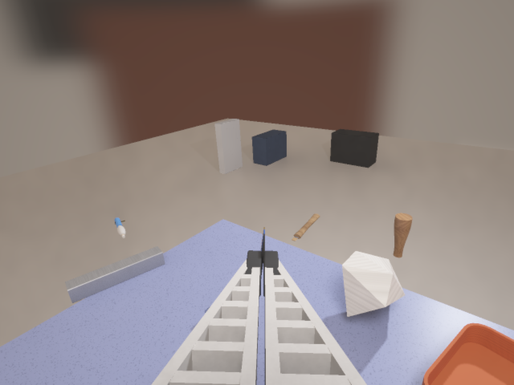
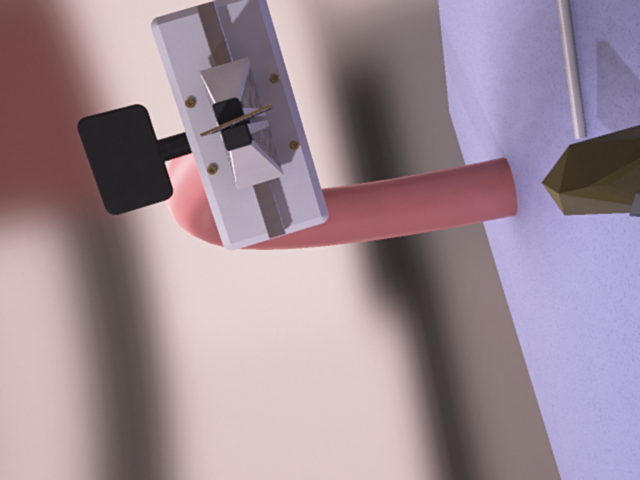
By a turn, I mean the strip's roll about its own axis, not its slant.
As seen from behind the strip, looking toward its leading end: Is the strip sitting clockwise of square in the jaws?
yes
